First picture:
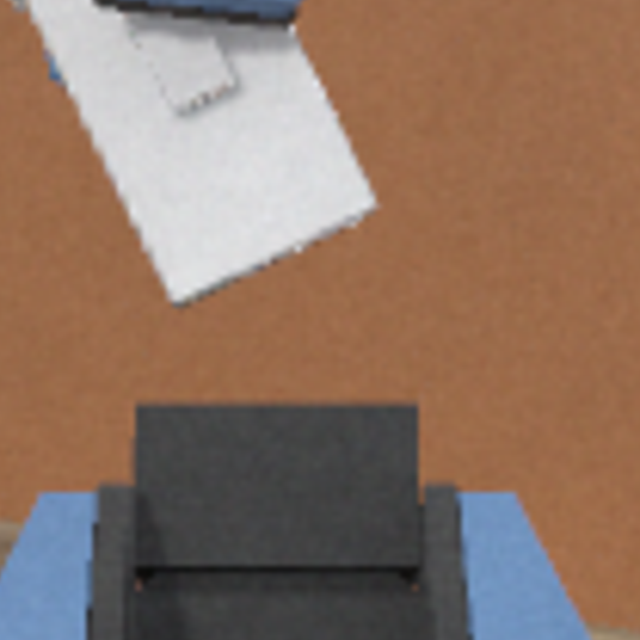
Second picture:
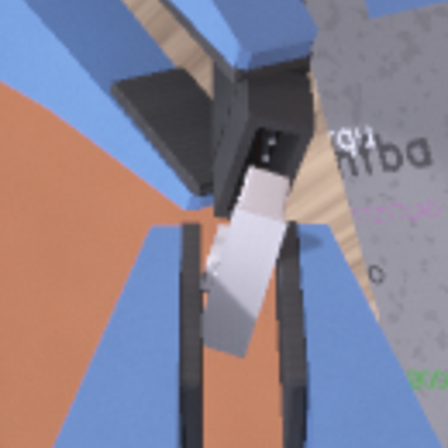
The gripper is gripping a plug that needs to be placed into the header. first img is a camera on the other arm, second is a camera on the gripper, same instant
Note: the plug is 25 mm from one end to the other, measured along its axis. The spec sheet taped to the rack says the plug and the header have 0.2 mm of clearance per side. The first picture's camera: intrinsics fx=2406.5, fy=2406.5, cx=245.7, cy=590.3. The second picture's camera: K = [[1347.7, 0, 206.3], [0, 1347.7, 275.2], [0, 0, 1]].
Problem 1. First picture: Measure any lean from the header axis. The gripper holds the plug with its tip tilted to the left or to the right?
The tip is tilted to the right.

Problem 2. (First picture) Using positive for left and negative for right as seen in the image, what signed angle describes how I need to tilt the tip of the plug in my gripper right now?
26°

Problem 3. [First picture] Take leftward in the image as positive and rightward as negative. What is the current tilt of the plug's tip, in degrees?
-26°

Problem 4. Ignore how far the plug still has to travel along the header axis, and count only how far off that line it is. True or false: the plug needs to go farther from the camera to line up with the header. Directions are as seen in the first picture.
True

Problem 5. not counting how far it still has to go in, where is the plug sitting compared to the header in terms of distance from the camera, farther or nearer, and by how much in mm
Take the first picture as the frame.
nearer, 1.6 mm

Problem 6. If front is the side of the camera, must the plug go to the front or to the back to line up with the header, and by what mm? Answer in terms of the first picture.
To the back, 1.6 mm.

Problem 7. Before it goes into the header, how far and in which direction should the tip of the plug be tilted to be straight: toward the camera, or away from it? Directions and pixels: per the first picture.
14° toward the camera
